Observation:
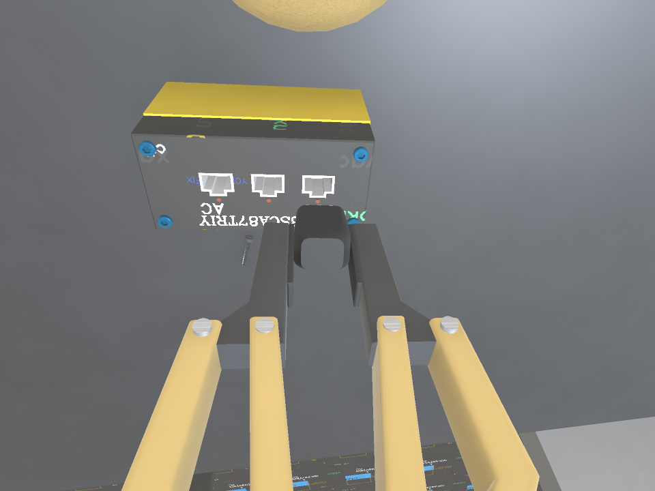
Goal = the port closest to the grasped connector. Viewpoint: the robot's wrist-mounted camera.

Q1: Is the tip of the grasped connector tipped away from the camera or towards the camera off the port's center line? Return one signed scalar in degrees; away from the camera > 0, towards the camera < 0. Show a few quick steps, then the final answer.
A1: Tip at (319, 212)
30 mm back along its center line: (321, 237)
If it were straight, that would be at (322, 261)
The difference has a component of 21.5 px towards the camera
At about 2.2 px/mm, that's 21.5 / 2.2 = 9.8 mm
Its rear end leans asin(9.8 / 30) = 19° that way, so its tip points away from the camera
Final answer: +19

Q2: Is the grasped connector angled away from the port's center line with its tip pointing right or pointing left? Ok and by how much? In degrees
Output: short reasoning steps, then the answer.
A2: Tip at (319, 212)
30 mm back along its center line: (321, 237)
If it were straight, that would be at (322, 261)
The difference has a component of 0.1 px right
At about 2.88 px/mm, that's 0.1 / 2.88 = 0.0 mm
Its rear end leans asin(0.0 / 30) = 0° that way
Final answer: 0°

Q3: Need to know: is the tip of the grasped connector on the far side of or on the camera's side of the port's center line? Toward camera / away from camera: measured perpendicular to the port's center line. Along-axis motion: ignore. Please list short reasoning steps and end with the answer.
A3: Tip at (319, 212), port at (318, 184)
Gap along the axis ≈ 16.0 mm
Pushed straight in, it lands at (318, 191)
Its miss has a component of 7.1 px away from the camera
Scale that way ≈ 1.97 px/mm
Offset = 7.1 / 1.97 = 3.6 mm
Final answer: far side

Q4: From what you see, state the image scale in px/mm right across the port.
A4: 2.3

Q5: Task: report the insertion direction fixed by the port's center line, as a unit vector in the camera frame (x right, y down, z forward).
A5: [-0.06, -0.63, 0.77]

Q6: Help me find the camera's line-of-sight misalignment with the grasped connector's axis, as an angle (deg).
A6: 16°
